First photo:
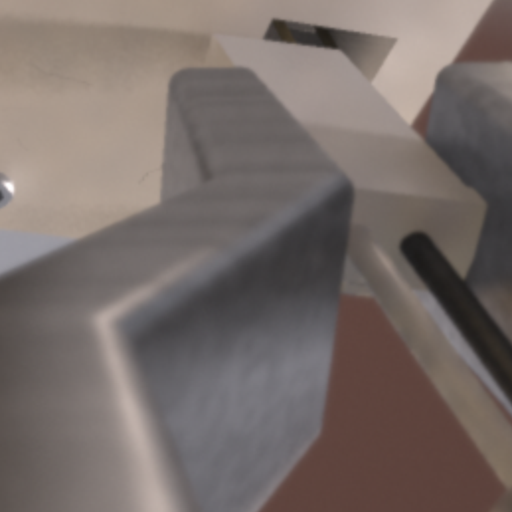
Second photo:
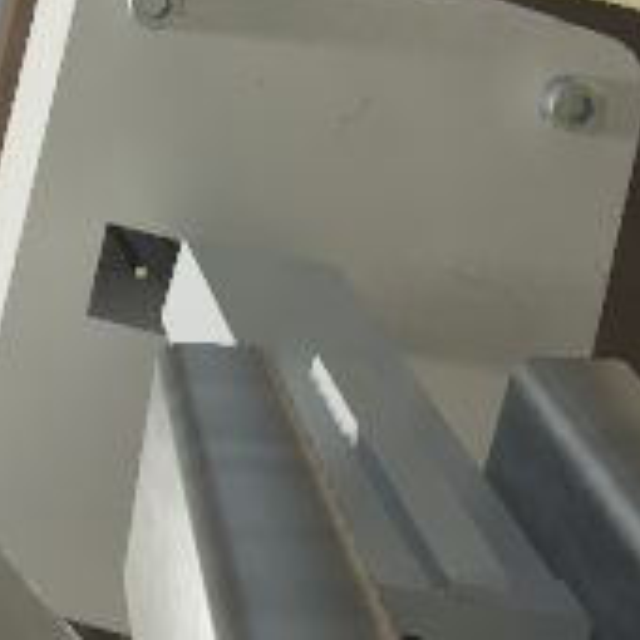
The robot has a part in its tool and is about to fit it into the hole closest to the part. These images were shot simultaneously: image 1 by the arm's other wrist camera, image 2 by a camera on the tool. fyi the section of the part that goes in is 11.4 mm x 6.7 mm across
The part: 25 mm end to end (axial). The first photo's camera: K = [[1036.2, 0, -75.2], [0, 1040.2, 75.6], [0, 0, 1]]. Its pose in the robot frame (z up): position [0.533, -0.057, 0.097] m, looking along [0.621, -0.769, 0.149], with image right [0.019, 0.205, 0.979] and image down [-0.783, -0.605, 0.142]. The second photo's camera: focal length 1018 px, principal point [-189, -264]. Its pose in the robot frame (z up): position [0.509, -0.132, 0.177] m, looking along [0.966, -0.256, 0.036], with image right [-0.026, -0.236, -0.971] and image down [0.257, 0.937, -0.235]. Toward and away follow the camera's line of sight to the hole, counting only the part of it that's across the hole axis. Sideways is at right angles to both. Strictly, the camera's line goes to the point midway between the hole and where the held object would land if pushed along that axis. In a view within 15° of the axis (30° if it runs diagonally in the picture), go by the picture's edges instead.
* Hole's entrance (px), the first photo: [318, 60]
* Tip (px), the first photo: [264, 75]
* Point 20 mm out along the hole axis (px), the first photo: [407, 229]
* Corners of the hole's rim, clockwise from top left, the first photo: [272, 18], [398, 38], [361, 99], [240, 81]
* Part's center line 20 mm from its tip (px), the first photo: [354, 199]
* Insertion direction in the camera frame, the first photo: [-0.03, -0.62, 0.78]
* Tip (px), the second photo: [248, 289]
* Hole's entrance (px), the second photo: [174, 289]
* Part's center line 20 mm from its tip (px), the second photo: [395, 560]
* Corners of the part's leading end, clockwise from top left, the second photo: [182, 235], [337, 263], [312, 342], [159, 314]
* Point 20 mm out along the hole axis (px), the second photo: [295, 476]
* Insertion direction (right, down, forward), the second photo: [0.03, 0.04, 1.00]
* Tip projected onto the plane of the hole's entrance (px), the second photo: [242, 282]
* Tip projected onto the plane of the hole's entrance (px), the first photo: [261, 67]
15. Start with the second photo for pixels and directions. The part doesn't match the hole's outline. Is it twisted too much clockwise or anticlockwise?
anticlockwise
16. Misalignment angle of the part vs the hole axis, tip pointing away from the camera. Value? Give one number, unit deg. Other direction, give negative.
-11
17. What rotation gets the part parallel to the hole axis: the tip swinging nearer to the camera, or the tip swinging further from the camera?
Further
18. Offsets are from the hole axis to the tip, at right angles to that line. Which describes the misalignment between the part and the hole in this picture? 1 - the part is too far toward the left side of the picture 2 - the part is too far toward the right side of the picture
2
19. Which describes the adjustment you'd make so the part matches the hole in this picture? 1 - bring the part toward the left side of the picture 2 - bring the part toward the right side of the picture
1
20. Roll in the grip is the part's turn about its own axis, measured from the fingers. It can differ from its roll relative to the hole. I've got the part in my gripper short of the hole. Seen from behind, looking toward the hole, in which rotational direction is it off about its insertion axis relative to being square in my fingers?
Clockwise
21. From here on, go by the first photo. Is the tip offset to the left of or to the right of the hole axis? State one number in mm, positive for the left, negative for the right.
+5
